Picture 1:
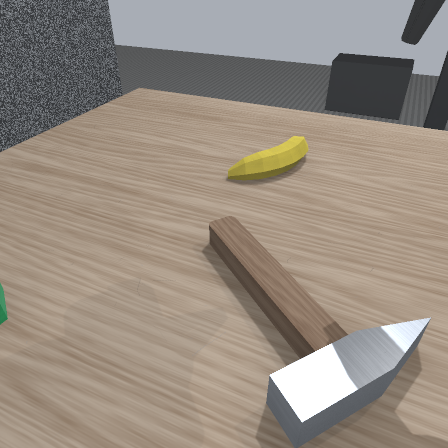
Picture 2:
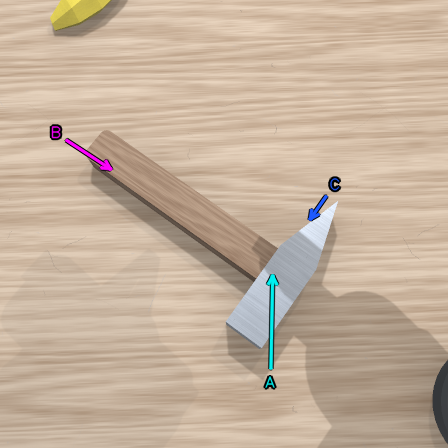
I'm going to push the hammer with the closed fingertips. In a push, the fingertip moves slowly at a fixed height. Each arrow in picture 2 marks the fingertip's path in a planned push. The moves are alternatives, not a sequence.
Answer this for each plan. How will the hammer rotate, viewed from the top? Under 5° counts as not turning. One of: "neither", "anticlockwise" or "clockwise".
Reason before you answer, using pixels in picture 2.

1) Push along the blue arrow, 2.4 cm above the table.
Center of mass: [272, 275]
Path: [326, 196] to [310, 218]
Looking along the push, its line passes 0.1 cm right of the center of mass.
That leaves almost no lever to turn it.
Answer: neither

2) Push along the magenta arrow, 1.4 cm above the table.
Center of mass: [272, 275]
Path: [66, 140] to [110, 168]
Looking along the push, its line passes 0.1 cm left of the center of mass.
That leaves almost no lever to turn it.
Answer: neither
